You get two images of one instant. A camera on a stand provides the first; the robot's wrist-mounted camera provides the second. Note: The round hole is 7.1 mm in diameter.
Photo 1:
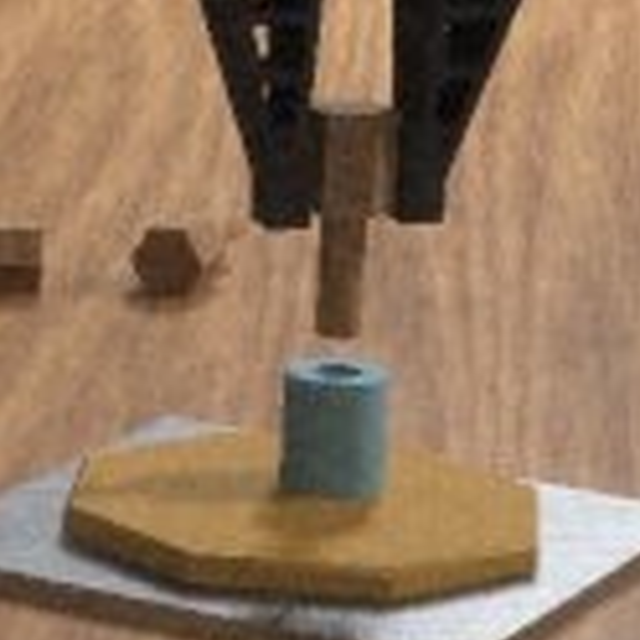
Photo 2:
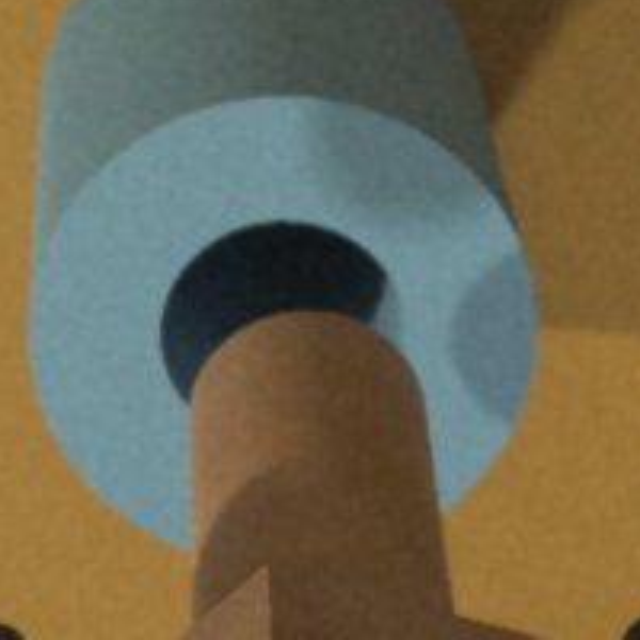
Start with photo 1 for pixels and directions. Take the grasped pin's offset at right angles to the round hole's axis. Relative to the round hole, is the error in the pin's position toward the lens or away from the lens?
Toward the lens
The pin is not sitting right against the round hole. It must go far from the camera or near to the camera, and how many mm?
Far from the camera, by 0.6 mm.
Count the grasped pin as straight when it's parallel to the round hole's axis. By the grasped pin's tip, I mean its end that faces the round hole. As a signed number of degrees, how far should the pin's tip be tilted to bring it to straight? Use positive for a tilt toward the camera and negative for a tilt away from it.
-2°
